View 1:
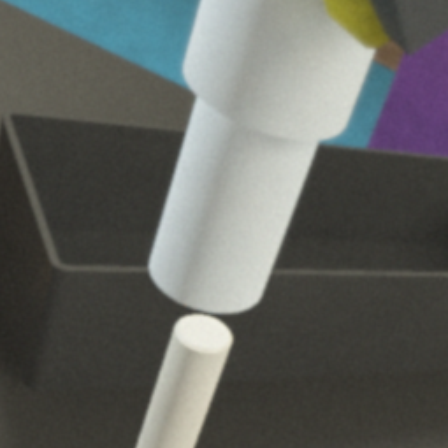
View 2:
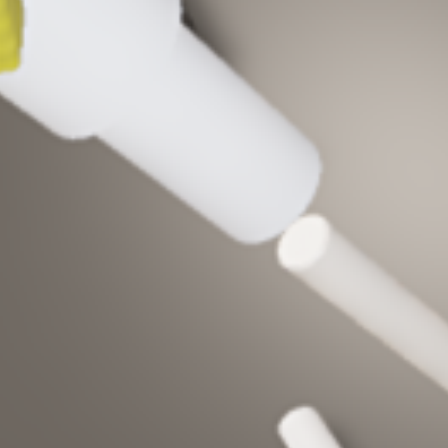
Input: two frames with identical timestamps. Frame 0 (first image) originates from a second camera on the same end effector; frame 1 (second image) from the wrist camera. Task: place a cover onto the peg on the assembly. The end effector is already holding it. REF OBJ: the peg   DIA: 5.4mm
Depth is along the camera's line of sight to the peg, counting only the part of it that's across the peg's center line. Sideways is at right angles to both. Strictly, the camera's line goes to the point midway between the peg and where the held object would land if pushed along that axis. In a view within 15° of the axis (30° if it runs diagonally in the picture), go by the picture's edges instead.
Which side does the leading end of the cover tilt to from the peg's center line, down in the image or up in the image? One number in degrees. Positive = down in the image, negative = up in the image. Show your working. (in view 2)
Leading end at [271, 189]
20 mm back along its center line: [106, 54]
If it were straight, that would be at [106, 54]
The difference has a component of 0.0 px up in the image
At about 14.26 px/mm, that's 0.0 / 14.26 = 0.0 mm
Its tail end leans asin(0.0 / 20) = 0° that way
Final answer: 0

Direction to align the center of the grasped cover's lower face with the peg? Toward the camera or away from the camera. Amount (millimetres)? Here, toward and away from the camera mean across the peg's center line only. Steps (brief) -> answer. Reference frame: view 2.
View 2: leading end at [271, 189], peg at [301, 241]
View 1: leading end at [206, 278], peg at [204, 331]
Let g be the gap along the axis, d the offset away from view 2's camera, and s the offset downward in view 2
s ≈ -1.8 mm
In view 2 it looks 4.6 mm out along the axis: 0.73 g + 0.69 d + 0.01 s = 4.6
In view 1 it looks -1.3 mm across the axis (right is positive): 0.99 d + 0.17 s = -1.3
Solving: g = 7.3 mm, d = -1.0 mm
Final answer: Away, 1.0 mm
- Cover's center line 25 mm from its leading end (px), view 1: [286, 36]
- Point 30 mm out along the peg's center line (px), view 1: [296, 60]
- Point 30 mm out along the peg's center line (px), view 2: [59, 48]
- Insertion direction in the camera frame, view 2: [0.63, 0.36, 0.69]
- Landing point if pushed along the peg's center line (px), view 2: [320, 230]
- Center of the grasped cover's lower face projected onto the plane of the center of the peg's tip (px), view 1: [187, 337]

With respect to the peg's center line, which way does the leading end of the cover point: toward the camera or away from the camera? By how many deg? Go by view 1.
0 degrees
